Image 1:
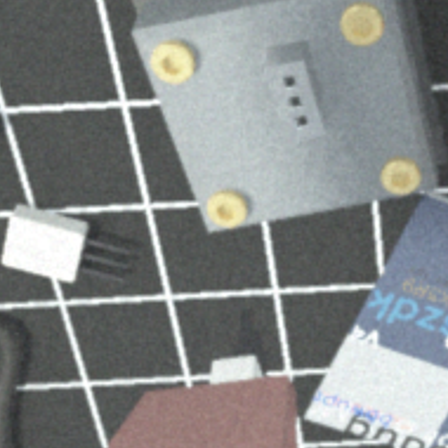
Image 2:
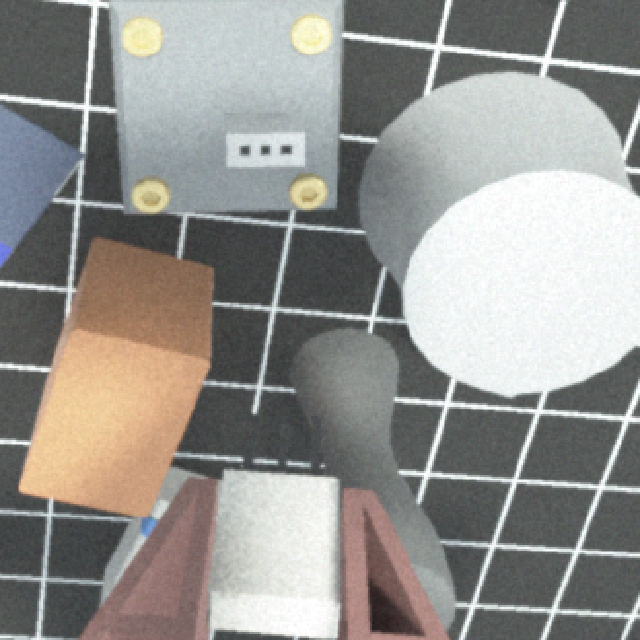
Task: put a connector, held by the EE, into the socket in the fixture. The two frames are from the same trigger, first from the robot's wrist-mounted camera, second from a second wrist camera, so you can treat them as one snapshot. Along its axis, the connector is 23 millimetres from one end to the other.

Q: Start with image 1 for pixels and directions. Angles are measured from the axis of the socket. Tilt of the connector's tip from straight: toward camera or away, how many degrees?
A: Toward, 5.8°
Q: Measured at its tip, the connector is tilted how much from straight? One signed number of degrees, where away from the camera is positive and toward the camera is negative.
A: -5.8°
